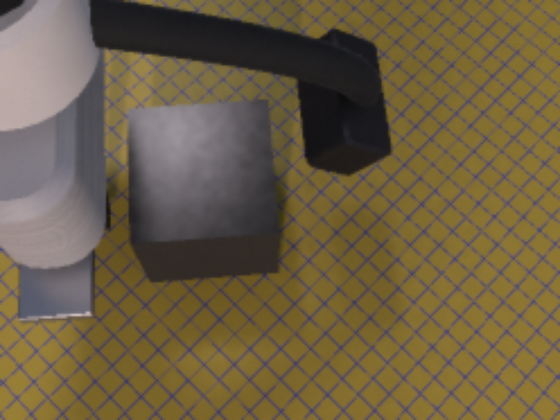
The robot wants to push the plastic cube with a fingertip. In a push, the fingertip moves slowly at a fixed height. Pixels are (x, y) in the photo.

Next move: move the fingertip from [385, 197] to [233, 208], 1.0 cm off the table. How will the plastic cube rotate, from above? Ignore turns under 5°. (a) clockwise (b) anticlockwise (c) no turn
c
